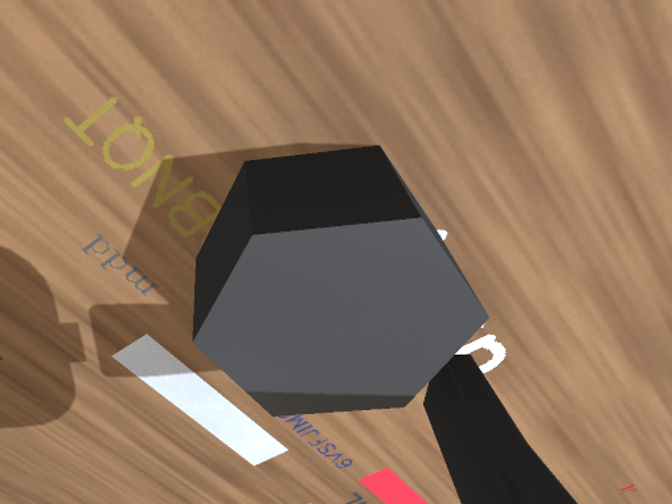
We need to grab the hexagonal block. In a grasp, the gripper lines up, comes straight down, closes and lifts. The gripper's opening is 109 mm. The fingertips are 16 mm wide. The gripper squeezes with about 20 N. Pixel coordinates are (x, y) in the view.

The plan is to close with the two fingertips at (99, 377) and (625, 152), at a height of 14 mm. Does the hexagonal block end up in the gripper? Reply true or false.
true
